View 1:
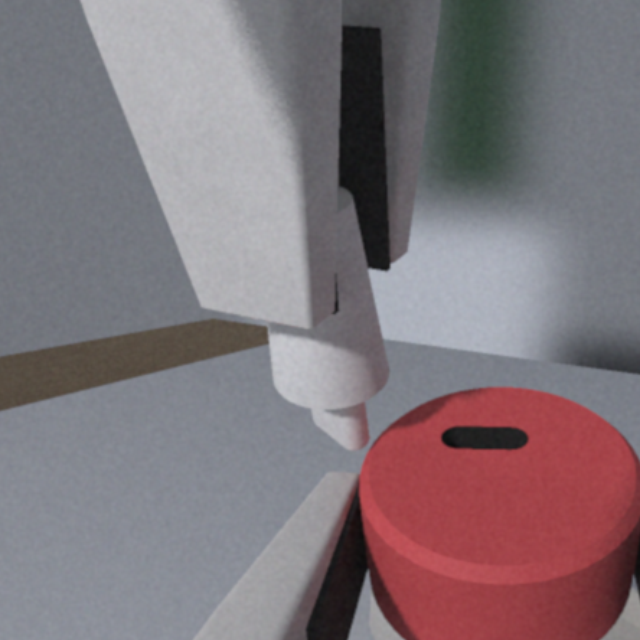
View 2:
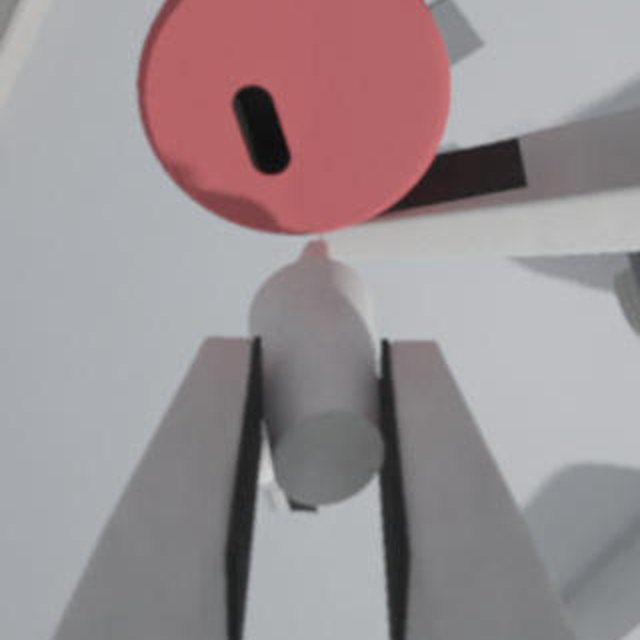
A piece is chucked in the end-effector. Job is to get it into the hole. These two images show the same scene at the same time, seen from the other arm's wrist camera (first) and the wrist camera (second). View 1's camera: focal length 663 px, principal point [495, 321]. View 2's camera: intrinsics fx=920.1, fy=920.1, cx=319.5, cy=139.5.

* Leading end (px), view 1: [341, 430]
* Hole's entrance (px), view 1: [484, 437]
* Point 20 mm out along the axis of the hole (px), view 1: [484, 321]
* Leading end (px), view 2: [304, 272]
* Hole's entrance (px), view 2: [261, 131]
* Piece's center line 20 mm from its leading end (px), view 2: [315, 358]
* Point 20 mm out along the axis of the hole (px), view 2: [253, 200]
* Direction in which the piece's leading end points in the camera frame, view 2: [-0.08, -0.38, 0.92]
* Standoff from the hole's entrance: 0.4 mm
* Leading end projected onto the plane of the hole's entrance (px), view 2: [304, 271]
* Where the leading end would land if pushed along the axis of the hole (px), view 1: [341, 432]
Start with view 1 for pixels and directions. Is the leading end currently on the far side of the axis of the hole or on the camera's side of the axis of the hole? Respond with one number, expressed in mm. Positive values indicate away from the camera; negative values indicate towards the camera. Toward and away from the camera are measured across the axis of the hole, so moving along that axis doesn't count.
+4.2
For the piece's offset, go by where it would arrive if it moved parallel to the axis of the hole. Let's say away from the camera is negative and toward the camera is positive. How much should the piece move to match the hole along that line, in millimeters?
+4.2 mm
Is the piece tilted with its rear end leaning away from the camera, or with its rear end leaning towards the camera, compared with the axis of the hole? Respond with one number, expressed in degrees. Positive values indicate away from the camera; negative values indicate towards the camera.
-4
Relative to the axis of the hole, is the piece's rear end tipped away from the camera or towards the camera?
Towards
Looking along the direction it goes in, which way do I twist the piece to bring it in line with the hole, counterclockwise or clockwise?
Twist it 42° counterclockwise.
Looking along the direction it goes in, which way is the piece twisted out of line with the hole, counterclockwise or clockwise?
It's twisted 42° clockwise out of line.
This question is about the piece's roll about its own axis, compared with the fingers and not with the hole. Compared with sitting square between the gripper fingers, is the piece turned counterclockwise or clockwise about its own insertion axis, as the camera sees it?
Clockwise
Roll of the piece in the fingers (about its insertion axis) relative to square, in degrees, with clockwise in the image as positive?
25°
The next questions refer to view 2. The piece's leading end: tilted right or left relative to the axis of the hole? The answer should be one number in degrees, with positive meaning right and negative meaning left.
-4
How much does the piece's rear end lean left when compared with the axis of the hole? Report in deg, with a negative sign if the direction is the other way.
-4
